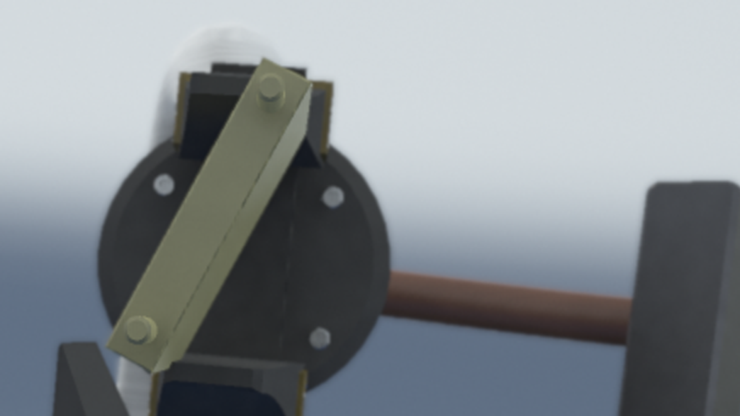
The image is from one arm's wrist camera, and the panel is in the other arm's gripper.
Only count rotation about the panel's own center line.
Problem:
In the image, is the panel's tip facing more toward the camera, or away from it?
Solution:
Toward

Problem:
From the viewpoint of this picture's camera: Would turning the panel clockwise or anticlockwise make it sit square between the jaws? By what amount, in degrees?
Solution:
24 degrees anticlockwise
